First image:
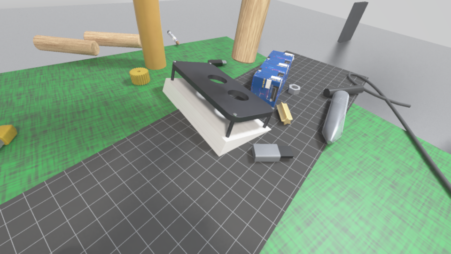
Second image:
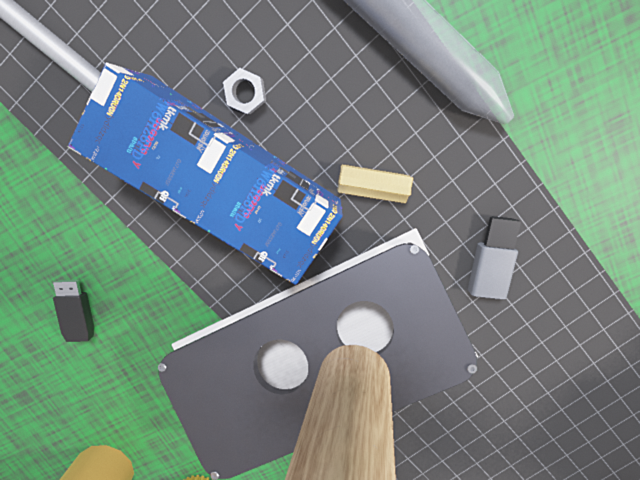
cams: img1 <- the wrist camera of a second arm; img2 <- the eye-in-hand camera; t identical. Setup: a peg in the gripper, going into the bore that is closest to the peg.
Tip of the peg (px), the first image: (242, 60)
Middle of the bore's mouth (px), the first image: (238, 95)
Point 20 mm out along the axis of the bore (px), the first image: (242, 81)
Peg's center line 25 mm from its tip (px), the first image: (247, 39)
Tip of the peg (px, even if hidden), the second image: (354, 375)
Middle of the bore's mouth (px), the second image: (364, 329)
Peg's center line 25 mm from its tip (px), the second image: (350, 406)
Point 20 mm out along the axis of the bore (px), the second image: (363, 339)
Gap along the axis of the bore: 46.2 mm
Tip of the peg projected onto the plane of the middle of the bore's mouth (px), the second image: (359, 344)
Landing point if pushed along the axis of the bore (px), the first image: (232, 93)
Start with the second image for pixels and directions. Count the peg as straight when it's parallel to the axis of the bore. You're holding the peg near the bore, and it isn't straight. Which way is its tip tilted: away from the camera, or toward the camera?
toward
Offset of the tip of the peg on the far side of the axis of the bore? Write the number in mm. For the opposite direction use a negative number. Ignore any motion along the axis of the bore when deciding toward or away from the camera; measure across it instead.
8.7
